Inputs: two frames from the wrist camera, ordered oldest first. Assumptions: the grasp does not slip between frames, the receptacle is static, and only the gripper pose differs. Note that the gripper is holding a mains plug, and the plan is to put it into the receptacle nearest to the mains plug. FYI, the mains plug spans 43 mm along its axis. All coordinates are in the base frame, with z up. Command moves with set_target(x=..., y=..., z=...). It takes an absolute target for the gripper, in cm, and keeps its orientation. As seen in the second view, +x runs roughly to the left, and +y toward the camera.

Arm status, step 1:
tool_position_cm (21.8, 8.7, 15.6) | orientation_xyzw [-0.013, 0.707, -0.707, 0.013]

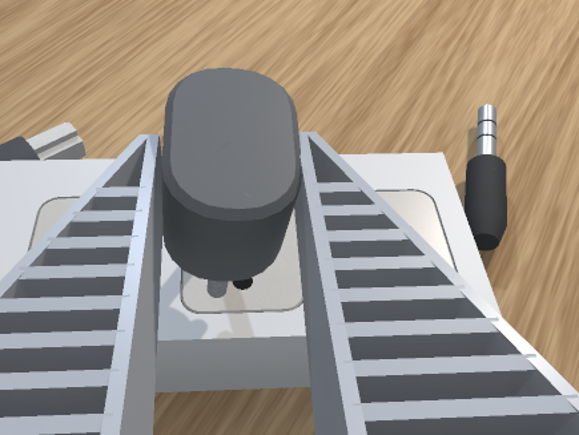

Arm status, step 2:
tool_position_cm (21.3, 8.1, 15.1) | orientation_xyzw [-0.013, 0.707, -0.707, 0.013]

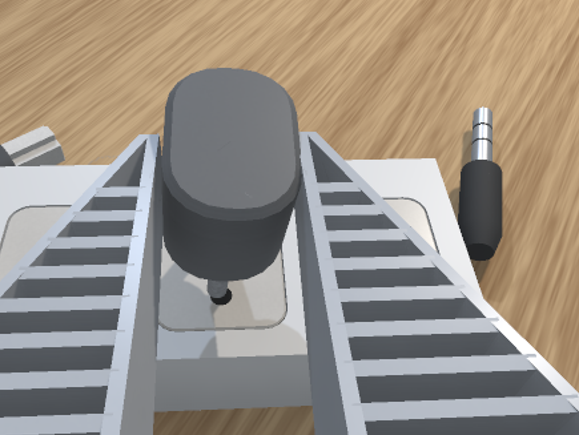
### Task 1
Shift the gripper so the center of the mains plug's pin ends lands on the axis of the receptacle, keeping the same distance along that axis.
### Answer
set_target(x=21.2, y=8.1, z=15.1)
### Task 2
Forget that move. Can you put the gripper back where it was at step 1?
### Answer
set_target(x=21.8, y=8.7, z=15.6)
